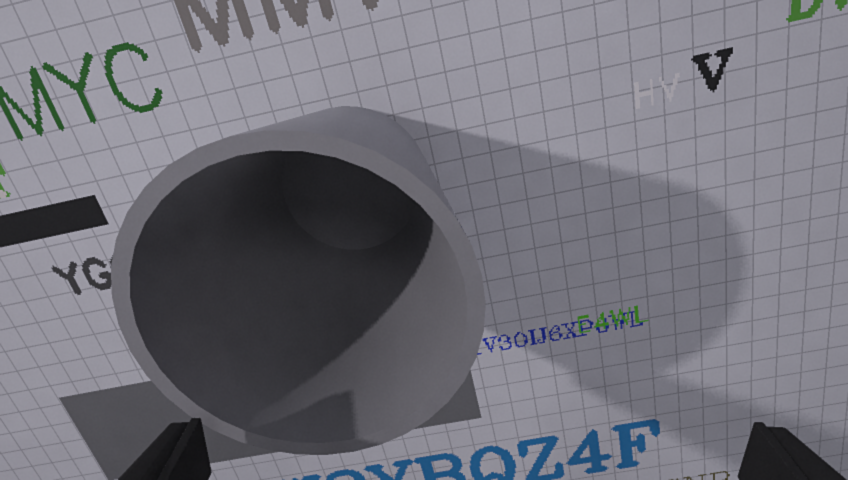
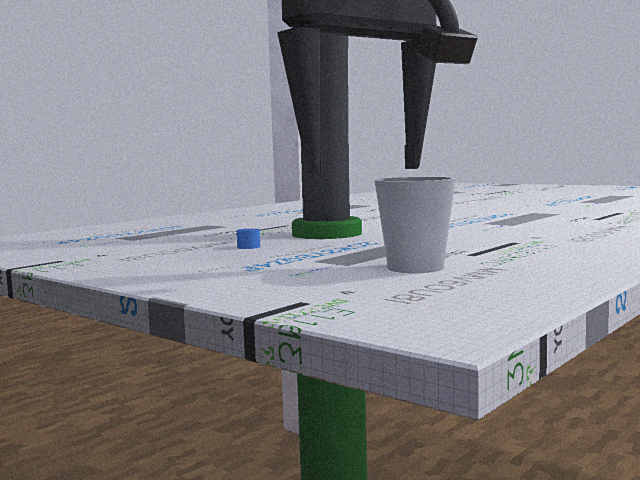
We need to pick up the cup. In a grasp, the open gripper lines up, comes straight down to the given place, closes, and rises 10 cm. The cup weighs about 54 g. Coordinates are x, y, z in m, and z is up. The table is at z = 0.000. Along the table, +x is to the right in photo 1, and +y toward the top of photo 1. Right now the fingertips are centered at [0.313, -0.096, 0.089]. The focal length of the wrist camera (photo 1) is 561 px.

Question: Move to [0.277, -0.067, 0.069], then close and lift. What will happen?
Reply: It's held firmly, and lifts cleanly.

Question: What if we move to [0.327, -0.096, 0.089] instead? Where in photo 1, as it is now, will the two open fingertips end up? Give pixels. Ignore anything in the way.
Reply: [276, 445] and [813, 449]

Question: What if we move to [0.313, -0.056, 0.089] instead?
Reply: [171, 266] and [797, 269]

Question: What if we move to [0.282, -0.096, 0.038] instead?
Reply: [163, 311] and [541, 313]
